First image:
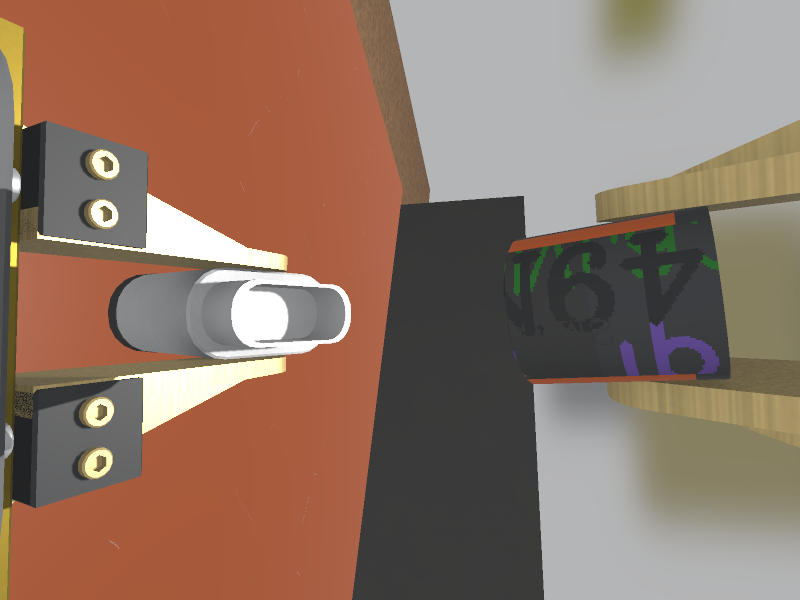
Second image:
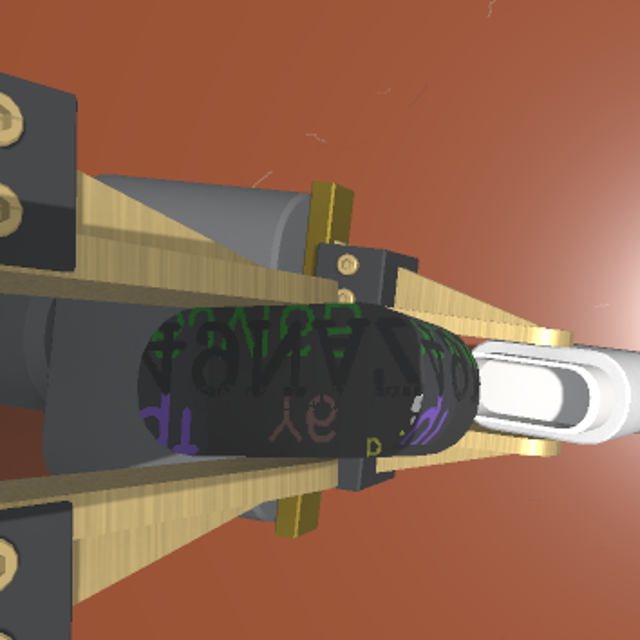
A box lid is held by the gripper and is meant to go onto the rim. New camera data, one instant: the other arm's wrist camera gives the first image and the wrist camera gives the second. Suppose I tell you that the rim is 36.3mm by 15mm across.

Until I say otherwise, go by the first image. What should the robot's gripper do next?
Tilt the box lid's tail end 6° down in the image and 6° closer to the camera, pivoting on its leading end. Twist it 8° clockwise, as seen from its tail end. Move the box lid 2.1 mm down in the image and 2.2 mm farther from the camera. Then slide it straight on.
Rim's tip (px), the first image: (298, 313)
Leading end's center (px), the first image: (546, 302)
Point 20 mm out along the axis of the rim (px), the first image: (361, 314)
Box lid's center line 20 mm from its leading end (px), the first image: (692, 285)
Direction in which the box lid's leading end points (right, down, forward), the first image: [-0.85, 0.11, 0.51]
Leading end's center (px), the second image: (354, 390)
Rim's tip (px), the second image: (521, 392)
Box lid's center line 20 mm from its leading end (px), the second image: (284, 381)
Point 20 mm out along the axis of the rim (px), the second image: (481, 395)
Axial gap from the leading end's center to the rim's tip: 61.3 mm
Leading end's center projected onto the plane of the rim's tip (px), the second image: (513, 381)
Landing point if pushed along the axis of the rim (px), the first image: (291, 304)
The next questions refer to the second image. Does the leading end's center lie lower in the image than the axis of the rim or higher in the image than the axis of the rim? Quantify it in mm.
Higher, 2.4 mm
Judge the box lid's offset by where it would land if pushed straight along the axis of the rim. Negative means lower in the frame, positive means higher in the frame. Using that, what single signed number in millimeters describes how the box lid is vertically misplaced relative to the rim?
+2.4 mm
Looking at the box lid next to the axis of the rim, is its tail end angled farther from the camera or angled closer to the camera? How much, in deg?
Closer, 7°
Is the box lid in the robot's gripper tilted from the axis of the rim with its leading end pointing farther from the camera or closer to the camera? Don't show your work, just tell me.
Farther
